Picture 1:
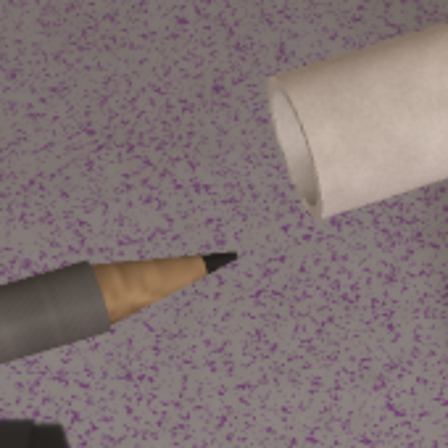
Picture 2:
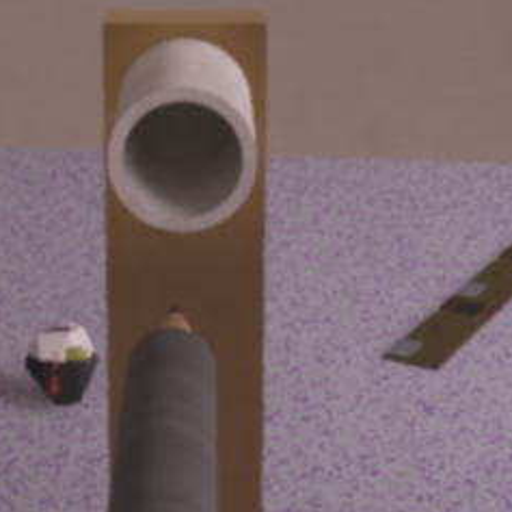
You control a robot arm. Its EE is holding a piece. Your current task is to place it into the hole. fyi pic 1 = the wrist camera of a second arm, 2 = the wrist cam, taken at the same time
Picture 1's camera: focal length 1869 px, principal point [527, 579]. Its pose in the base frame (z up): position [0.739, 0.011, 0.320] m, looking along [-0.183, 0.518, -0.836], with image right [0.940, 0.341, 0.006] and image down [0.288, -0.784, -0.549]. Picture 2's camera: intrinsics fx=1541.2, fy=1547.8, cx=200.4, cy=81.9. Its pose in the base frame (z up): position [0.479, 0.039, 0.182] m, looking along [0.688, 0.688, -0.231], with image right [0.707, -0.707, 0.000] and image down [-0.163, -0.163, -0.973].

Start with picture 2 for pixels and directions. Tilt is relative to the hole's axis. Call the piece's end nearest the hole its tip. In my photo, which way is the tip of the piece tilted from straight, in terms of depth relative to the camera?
Away from the camera
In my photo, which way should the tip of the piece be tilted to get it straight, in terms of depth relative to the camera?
Toward the camera
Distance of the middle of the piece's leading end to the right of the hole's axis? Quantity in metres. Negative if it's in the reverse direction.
-0.0003
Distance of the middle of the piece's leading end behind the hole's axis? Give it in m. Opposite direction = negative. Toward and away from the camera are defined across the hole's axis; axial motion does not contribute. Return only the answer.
0.0193
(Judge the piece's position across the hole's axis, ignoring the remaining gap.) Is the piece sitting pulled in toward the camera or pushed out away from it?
Pushed out away from the camera, 19.3 mm.
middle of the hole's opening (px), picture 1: [294, 148]
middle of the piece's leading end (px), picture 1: [237, 255]
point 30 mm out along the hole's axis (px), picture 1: [106, 208]
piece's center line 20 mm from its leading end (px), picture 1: [116, 290]
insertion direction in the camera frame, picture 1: [0.91, -0.35, 0.24]
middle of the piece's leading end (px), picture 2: [174, 310]
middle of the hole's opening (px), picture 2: [182, 160]
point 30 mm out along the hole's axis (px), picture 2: [179, 224]
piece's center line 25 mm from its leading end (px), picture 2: [170, 375]
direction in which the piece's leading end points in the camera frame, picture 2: [0.00, -0.19, 0.98]
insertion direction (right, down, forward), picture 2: [0.00, -0.23, 0.97]
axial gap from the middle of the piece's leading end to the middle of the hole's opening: 0.0115 m
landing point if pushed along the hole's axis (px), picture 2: [175, 282]
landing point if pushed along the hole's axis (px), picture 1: [303, 233]
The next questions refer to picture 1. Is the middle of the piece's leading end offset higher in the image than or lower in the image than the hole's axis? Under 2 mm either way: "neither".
lower
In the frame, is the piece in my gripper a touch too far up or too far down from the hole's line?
down
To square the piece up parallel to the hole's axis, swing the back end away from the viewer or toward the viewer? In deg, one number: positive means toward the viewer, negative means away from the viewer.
-1.5
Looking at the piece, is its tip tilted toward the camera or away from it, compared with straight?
away
